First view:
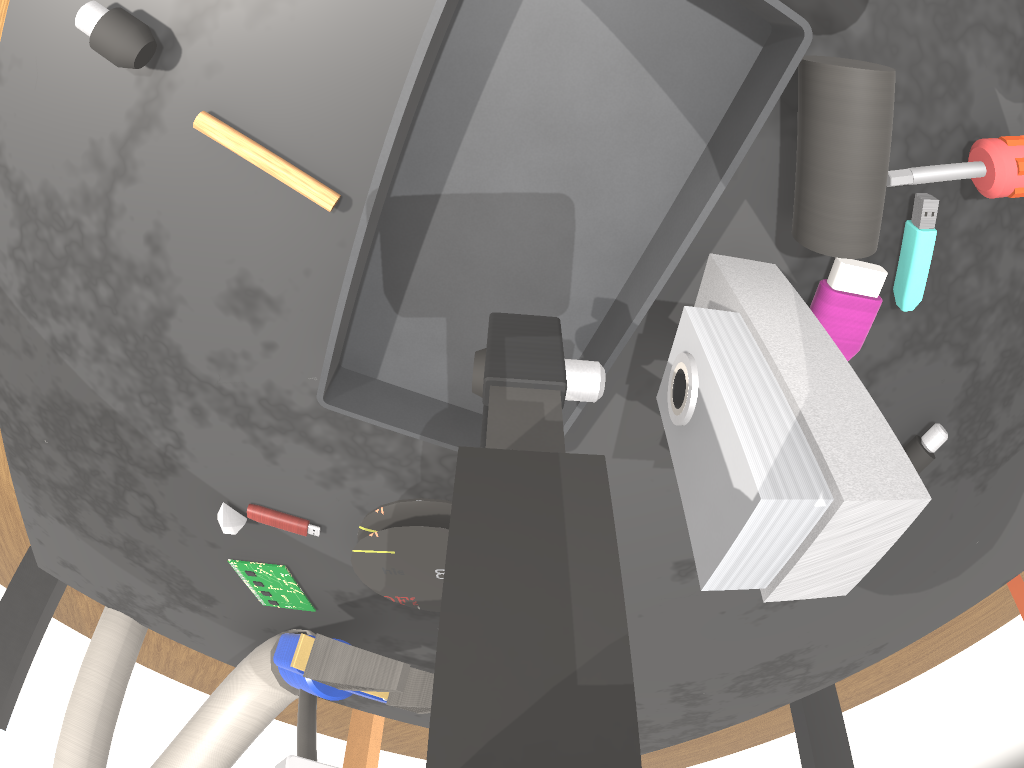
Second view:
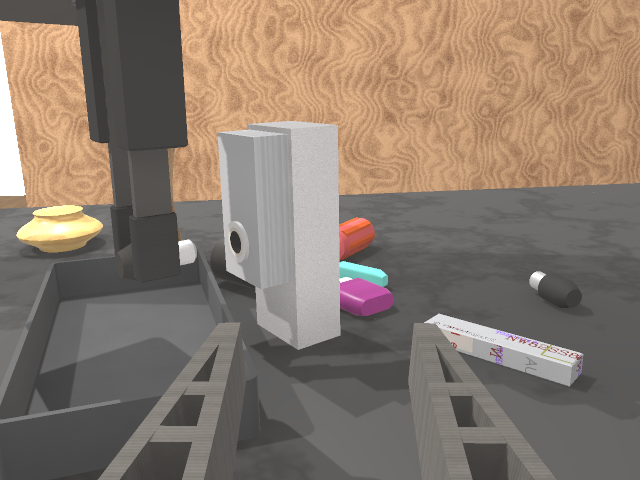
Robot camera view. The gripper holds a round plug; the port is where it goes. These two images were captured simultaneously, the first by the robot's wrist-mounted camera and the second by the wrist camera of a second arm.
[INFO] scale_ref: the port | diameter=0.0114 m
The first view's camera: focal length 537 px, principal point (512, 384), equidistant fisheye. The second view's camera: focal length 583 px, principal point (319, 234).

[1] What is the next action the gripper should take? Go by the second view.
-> It's lined up and straight, so slide it straight in.
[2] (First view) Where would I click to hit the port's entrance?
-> (679, 388)
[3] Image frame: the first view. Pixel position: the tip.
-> (602, 382)
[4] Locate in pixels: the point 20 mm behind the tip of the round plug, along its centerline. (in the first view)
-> (529, 376)
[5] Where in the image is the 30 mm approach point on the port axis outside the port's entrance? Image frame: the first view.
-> (574, 380)
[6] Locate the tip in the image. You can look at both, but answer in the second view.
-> (193, 250)
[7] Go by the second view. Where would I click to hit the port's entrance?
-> (235, 242)
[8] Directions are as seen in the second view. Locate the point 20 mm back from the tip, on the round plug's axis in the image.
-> (152, 258)
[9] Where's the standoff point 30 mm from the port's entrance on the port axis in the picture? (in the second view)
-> (178, 253)
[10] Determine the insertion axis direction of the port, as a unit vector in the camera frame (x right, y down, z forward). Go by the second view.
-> [0.81, -0.17, 0.56]
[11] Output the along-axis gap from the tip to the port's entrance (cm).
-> 2.2
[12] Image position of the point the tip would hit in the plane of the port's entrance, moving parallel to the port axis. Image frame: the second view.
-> (235, 242)
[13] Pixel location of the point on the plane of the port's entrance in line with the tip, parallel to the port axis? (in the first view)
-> (679, 388)
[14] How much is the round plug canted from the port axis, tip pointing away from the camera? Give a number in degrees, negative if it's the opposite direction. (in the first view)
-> 0
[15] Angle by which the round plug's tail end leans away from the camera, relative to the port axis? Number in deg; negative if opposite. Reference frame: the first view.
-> 0
